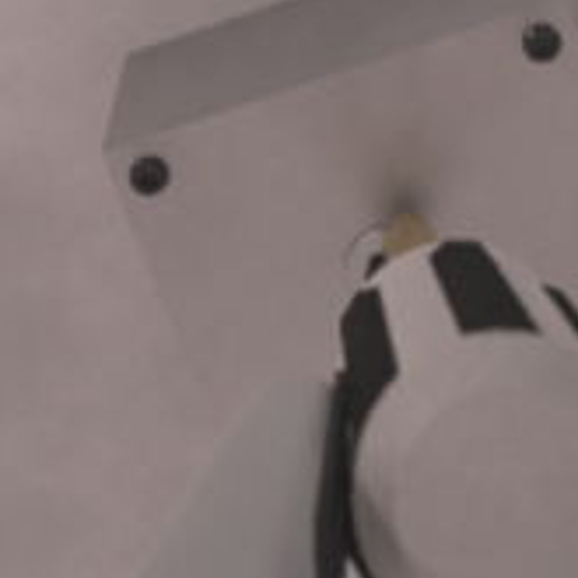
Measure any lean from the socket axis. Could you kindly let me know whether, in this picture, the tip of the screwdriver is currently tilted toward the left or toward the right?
The tip is tilted toward the left.
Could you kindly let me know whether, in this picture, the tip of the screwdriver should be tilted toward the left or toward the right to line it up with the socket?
The tip should be tilted toward the right.
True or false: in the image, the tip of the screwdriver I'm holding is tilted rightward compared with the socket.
False
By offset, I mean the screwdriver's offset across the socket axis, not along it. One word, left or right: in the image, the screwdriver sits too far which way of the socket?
right
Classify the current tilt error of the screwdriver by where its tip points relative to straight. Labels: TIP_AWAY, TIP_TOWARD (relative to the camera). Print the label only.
TIP_AWAY
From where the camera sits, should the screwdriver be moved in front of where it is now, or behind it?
behind
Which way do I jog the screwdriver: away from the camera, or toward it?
away
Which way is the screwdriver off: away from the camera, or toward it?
toward
